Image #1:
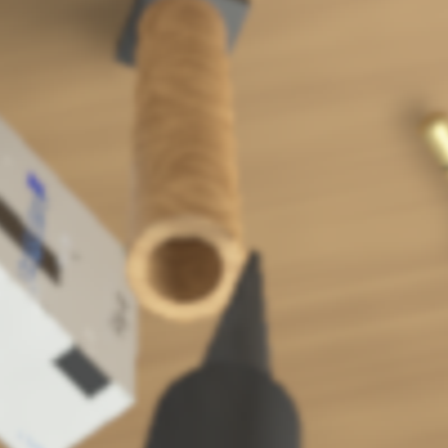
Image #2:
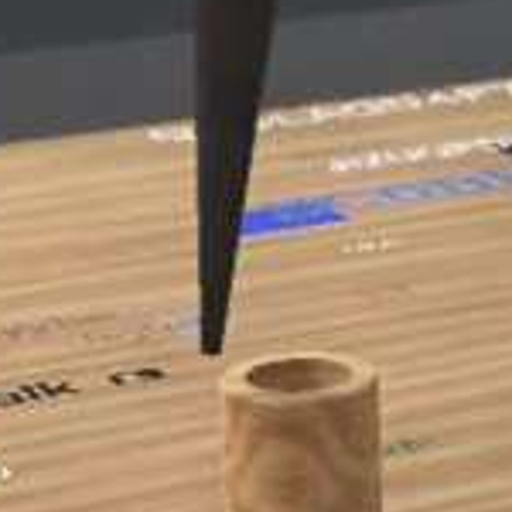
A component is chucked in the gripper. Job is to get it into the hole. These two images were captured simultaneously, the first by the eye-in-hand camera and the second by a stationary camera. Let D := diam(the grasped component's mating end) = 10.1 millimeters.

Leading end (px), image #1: x=253, y=256
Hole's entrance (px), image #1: x=184, y=269
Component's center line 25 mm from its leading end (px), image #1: x=242, y=330
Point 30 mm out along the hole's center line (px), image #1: x=186, y=392
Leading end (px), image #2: x=210, y=351
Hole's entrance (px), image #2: x=298, y=374
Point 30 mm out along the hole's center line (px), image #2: x=285, y=73
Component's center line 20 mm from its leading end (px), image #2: x=224, y=155
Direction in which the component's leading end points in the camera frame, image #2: [-0.10, 0.90, 0.42]
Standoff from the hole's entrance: 4.4 mm
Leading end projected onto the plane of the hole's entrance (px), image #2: x=213, y=395
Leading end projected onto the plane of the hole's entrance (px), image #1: x=252, y=241

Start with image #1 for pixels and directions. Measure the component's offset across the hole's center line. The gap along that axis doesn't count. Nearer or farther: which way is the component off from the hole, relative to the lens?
Nearer

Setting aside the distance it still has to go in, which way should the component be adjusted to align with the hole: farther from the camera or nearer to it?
Farther

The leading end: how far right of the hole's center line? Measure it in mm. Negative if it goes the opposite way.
+9.1

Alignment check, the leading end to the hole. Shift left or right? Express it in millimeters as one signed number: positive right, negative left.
-9.1

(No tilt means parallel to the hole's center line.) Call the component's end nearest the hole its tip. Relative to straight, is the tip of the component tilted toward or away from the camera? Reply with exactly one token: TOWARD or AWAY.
AWAY

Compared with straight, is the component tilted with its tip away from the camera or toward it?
It's tilted with its tip away from the camera.

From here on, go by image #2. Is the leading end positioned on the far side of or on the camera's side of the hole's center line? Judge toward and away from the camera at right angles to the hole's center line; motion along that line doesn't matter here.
Camera's side

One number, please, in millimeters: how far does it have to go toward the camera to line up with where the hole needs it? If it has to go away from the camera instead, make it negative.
-5.2 mm
